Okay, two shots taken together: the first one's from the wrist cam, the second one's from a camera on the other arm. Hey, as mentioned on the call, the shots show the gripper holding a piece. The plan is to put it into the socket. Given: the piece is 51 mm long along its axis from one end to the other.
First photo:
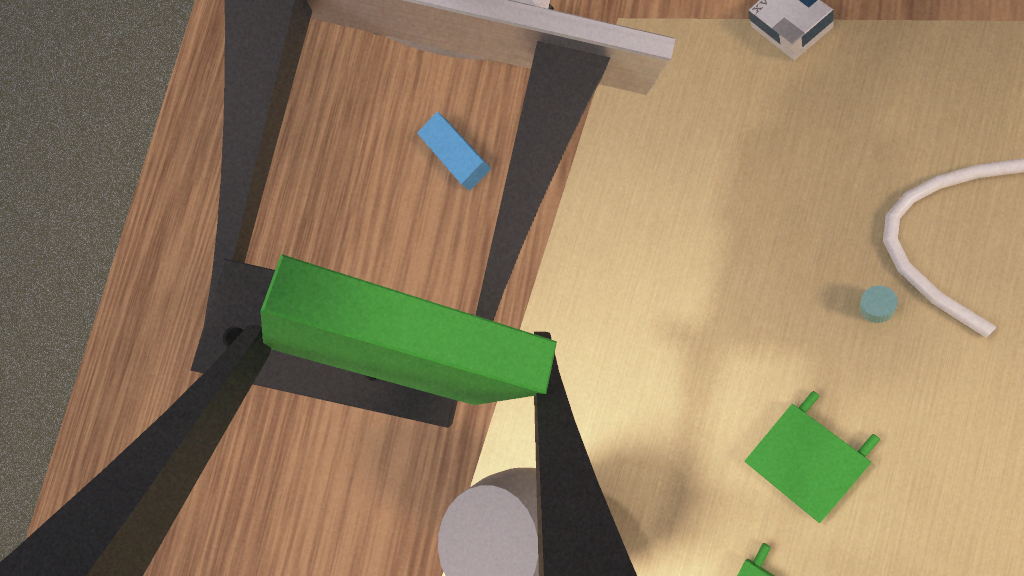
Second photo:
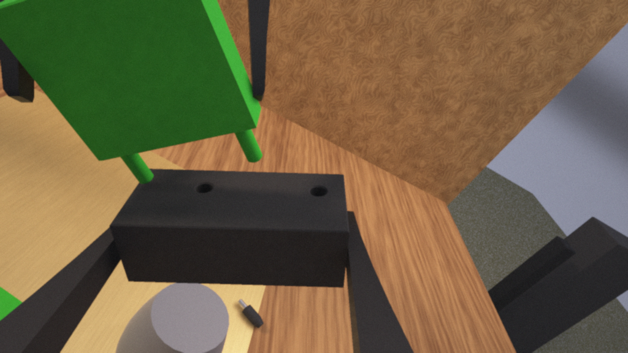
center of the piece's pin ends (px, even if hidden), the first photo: (371, 363)
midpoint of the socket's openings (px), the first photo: (305, 353)
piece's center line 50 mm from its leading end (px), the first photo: (419, 327)
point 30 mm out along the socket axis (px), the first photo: (260, 343)
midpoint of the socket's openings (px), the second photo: (261, 189)
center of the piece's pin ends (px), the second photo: (200, 169)
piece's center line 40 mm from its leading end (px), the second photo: (116, 30)
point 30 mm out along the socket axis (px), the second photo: (255, 89)
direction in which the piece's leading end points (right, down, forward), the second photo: [0.26, 0.73, 0.63]
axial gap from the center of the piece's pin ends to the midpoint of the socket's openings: 6.6 mm
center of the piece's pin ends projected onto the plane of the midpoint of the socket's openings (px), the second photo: (203, 189)
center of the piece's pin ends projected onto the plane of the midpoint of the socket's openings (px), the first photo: (376, 364)
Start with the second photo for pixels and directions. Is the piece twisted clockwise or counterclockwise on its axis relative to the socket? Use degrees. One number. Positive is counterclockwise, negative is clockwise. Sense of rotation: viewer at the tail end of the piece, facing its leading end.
-2
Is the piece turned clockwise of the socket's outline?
Yes.
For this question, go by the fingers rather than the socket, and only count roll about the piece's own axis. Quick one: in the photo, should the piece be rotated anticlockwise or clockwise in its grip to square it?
It should be rotated anticlockwise in its grip.
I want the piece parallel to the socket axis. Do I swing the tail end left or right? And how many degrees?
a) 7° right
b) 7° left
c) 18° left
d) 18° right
d
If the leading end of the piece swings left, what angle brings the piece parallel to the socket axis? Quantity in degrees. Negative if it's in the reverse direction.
18
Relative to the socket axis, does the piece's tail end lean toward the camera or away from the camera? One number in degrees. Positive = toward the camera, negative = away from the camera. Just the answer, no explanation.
3
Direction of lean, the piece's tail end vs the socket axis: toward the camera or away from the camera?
toward
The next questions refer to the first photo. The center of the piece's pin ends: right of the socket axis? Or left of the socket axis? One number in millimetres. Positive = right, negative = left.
16.3
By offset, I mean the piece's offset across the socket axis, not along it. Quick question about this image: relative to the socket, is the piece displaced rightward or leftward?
It's displaced rightward.
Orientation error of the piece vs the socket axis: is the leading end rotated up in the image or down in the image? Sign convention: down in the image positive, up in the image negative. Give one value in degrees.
4
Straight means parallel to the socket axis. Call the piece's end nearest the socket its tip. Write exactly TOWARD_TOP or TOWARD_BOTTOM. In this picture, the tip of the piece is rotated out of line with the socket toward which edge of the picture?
TOWARD_BOTTOM
